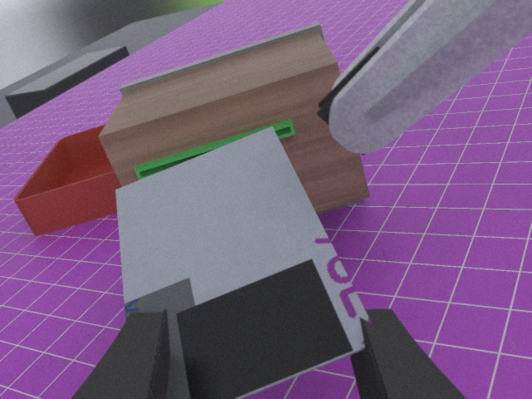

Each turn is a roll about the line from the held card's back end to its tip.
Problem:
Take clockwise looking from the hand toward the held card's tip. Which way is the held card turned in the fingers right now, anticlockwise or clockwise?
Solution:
Anticlockwise
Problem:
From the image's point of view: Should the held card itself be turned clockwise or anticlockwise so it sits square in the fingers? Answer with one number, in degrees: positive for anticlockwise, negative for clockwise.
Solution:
-18
